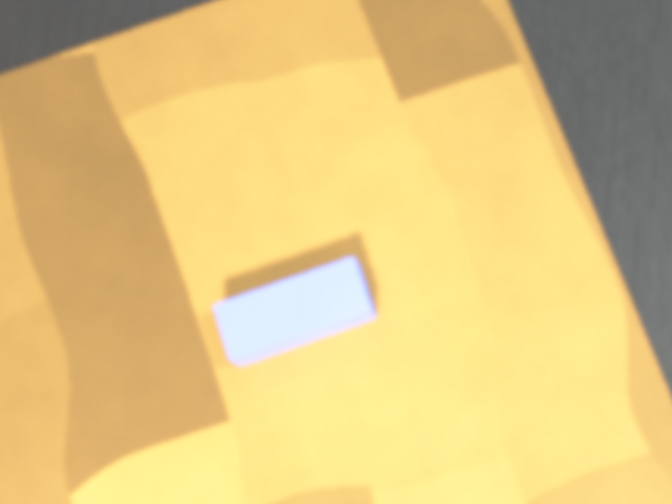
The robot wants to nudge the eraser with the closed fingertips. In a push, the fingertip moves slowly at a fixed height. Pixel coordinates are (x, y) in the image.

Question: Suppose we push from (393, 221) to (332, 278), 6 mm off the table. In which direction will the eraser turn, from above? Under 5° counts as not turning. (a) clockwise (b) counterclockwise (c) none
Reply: c
